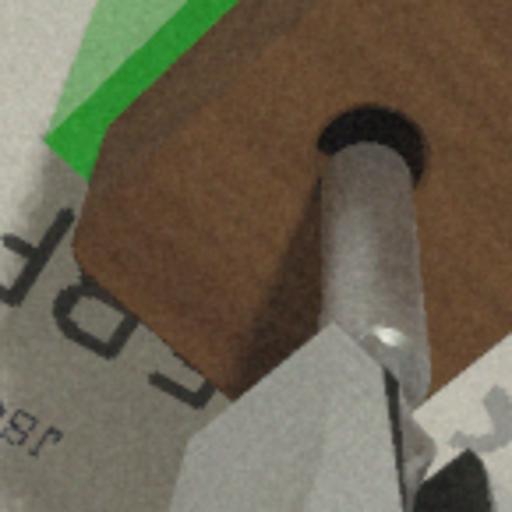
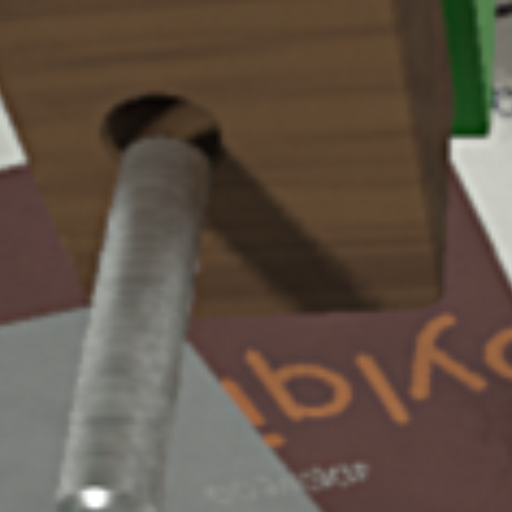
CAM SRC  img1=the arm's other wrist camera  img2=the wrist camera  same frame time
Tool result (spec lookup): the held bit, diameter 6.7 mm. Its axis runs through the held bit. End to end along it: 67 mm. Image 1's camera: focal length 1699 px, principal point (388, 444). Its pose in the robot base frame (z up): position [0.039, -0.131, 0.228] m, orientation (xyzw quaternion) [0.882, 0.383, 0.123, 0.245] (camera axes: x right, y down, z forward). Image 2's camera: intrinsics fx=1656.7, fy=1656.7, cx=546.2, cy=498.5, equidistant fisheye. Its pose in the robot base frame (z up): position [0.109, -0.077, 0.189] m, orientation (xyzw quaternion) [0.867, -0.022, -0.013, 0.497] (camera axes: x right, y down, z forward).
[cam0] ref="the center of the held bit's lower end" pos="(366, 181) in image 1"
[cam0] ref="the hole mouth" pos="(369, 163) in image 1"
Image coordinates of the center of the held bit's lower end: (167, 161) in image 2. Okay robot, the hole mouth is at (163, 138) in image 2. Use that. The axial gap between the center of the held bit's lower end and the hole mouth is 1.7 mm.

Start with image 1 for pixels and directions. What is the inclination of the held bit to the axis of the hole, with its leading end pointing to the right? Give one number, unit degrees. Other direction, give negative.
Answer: 0.0
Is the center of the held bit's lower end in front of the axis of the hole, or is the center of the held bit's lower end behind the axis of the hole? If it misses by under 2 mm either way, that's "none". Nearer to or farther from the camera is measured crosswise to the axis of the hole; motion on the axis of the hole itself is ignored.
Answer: none
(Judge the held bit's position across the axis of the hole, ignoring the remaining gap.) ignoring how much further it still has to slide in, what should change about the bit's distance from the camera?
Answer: make it closer
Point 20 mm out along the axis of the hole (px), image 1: (375, 281)
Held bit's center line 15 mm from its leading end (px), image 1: (370, 270)
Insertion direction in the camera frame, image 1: [-0.03, -0.53, 0.85]
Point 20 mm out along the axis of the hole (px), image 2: (122, 363)
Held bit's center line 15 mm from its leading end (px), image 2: (138, 329)
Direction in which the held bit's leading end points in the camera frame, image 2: [0.00, -0.86, 0.50]
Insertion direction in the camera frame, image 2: [0.00, -0.86, 0.51]
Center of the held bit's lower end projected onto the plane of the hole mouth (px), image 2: (170, 144)
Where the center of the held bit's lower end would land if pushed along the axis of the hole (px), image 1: (366, 172)
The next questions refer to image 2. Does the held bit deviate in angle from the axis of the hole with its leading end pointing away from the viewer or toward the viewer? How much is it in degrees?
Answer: 0.1° toward
